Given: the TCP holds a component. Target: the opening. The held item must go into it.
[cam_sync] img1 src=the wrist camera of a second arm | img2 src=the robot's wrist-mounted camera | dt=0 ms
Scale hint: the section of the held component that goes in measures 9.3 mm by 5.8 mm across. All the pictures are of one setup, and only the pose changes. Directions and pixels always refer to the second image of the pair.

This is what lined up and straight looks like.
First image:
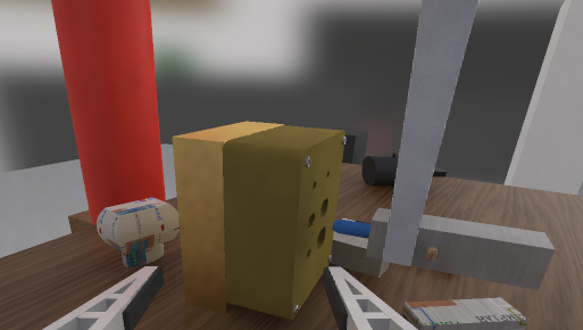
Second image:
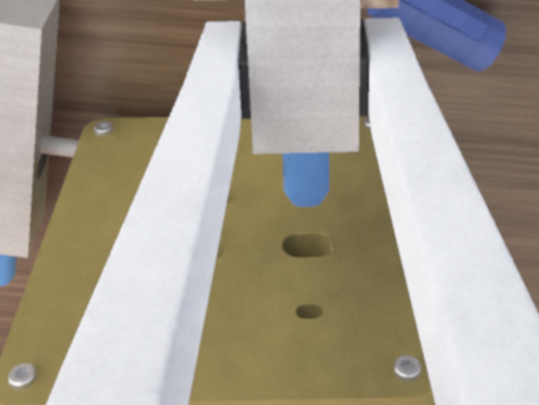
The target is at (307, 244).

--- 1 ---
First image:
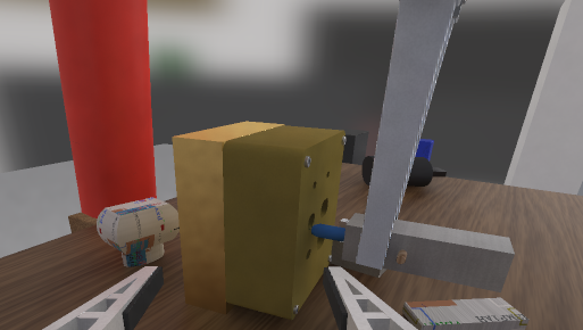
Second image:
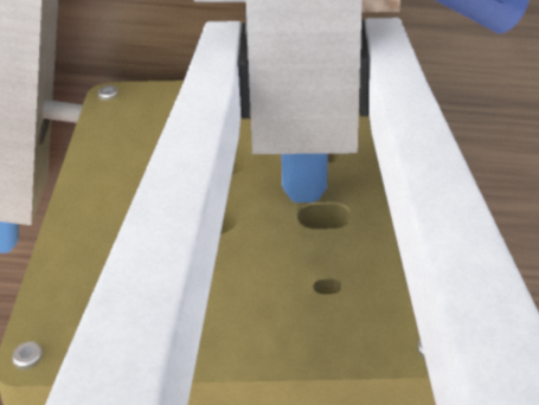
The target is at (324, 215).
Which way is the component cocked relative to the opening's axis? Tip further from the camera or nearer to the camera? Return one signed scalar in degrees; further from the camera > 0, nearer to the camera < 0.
0
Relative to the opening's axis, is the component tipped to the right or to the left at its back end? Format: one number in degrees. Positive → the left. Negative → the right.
-1
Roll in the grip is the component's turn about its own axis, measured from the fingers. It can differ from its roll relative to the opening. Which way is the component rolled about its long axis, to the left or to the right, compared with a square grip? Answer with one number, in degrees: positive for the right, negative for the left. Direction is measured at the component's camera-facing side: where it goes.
0
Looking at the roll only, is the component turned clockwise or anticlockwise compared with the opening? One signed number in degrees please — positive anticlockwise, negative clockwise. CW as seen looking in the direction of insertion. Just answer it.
0
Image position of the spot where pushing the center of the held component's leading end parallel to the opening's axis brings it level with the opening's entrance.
(304, 196)

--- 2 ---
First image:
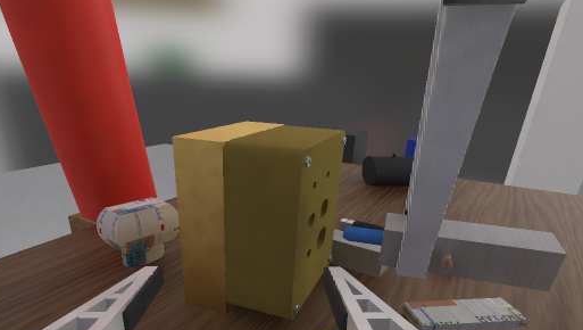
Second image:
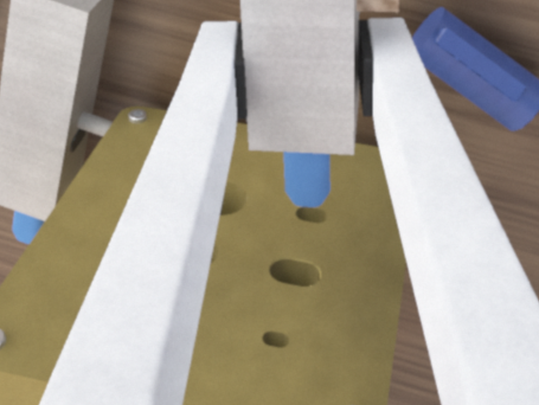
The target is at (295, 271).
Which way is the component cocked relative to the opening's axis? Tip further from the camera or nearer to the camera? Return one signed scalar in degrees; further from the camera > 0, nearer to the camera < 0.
0
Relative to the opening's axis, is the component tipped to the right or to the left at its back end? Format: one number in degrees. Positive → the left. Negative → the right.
+5
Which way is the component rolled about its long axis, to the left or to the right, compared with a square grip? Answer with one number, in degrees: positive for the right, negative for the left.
-7
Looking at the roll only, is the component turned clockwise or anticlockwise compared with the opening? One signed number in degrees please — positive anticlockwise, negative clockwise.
+5
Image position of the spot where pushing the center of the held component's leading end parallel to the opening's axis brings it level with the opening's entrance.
(302, 264)

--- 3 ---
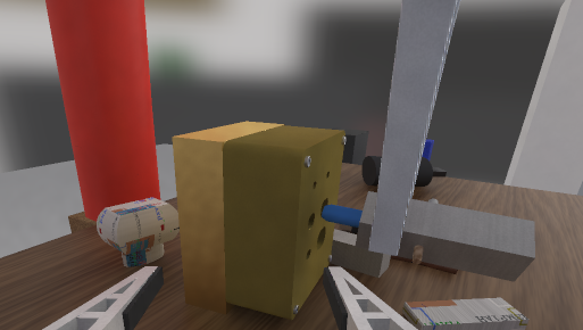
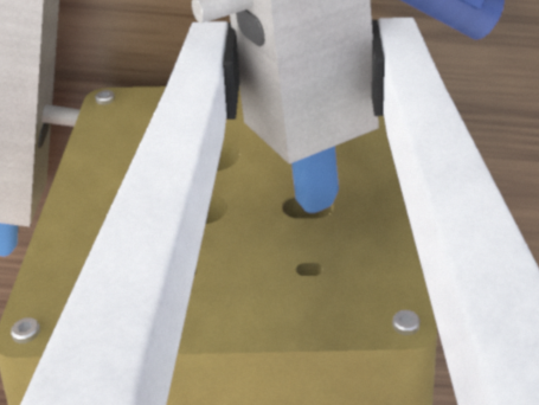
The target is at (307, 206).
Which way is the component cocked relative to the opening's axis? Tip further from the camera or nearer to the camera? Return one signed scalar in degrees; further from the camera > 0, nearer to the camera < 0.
-4
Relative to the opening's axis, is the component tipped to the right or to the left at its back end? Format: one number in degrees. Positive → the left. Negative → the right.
+4
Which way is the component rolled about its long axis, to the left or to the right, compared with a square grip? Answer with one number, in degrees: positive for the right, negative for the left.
+30
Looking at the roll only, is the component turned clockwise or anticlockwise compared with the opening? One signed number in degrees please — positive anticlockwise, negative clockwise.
+30
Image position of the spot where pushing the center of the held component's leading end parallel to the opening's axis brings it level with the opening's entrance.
(318, 228)

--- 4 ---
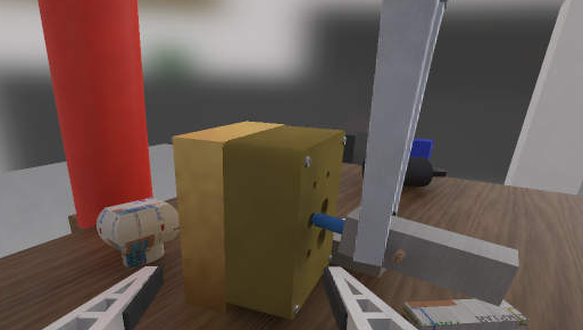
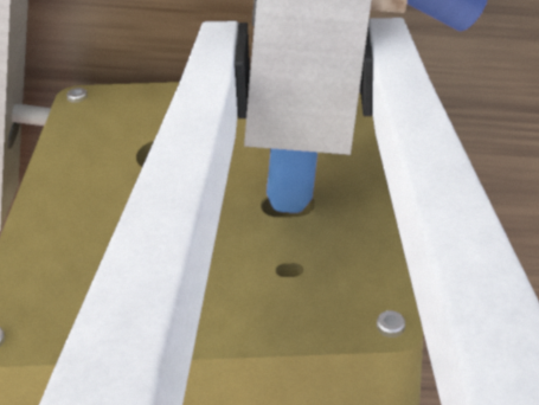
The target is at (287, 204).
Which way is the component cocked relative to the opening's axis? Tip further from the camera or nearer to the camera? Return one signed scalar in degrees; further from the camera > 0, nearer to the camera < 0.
-5
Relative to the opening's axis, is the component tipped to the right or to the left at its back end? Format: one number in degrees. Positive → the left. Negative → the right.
-7
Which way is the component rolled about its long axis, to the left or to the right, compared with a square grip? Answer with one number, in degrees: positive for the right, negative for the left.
0
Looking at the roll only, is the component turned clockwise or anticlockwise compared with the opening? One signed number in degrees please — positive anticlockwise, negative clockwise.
-1
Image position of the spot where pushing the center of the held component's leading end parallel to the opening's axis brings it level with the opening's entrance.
(288, 210)

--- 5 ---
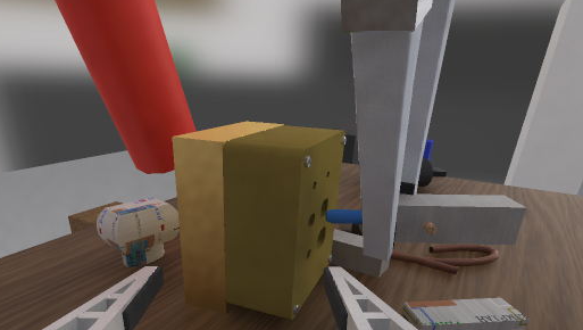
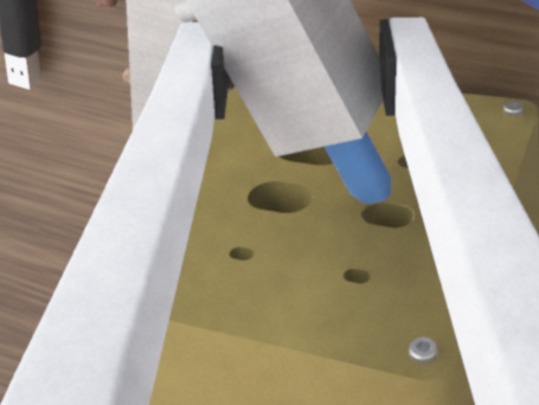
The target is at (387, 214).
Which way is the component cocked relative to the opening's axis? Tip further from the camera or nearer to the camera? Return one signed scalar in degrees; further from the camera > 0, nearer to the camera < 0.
-7
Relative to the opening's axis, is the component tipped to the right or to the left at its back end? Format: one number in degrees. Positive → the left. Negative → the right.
+19
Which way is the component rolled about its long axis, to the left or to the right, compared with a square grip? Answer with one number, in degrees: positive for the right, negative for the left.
-26
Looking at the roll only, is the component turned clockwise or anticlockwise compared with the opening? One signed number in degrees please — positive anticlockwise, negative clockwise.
0
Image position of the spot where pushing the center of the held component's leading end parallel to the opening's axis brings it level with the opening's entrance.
(380, 225)
